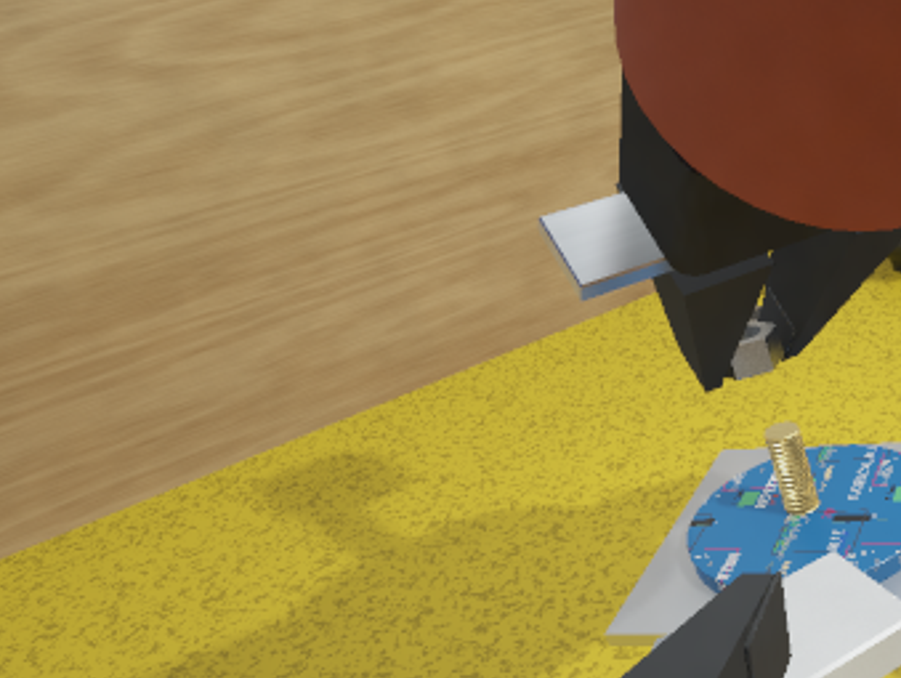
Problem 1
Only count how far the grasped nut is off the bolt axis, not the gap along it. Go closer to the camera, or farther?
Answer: Farther.
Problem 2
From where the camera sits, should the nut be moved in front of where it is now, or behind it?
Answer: behind
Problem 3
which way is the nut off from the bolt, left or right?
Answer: left
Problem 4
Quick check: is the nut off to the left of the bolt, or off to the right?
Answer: It's off to the left.
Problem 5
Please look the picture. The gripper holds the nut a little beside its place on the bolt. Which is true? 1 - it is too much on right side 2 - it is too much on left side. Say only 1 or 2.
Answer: 2
